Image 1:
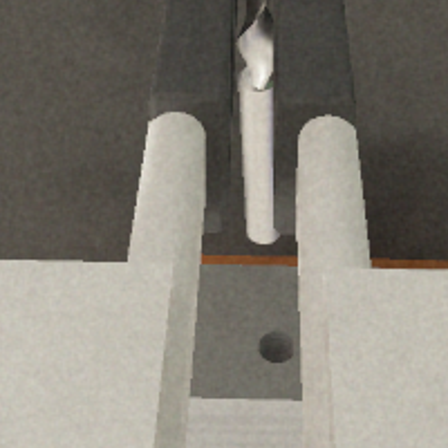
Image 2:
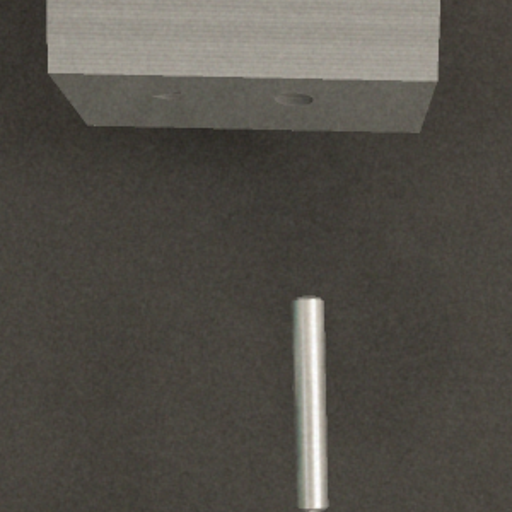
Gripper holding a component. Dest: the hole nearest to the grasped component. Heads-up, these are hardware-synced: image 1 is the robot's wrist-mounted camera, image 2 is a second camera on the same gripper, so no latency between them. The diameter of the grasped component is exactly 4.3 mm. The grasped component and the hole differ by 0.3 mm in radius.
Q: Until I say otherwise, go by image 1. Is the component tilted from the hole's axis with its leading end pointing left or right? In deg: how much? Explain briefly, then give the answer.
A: Leading end at x=264, y=231
30 mm back along its center line: x=257, y=59
If it were straight, that would be at x=270, y=56
The difference has a component of 12.5 px left
At about 9.28 px/mm, that's 12.5 / 9.28 = 1.3 mm
Its back end leans asin(1.3 / 30) = 2° that way, so its leading end points right
So: right, 2°
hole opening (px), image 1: x=276, y=347
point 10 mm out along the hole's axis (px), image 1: x=279, y=302
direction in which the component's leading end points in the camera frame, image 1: [0.03, 0.75, 0.66]
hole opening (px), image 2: x=294, y=99
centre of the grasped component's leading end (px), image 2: x=307, y=298
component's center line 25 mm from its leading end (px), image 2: x=311, y=490
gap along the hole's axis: 24.6 mm
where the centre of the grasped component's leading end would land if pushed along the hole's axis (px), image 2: x=311, y=99
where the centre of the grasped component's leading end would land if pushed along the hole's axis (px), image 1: x=260, y=346
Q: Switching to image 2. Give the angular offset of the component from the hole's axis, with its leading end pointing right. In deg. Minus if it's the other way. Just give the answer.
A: -3
